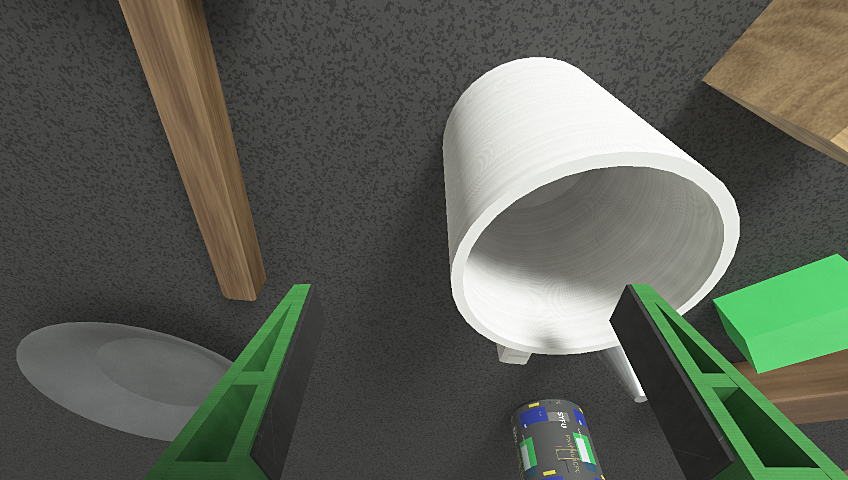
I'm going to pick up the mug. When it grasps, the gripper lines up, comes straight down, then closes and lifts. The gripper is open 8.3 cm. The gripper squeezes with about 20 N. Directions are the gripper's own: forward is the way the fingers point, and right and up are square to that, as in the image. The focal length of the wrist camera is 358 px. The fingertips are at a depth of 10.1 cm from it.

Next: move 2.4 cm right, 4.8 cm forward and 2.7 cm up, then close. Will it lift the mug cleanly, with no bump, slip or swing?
No.

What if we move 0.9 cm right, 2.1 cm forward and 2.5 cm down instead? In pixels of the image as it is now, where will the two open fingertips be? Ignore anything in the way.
(371, 306) and (596, 306)

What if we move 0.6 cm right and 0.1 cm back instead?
(341, 306) and (640, 306)
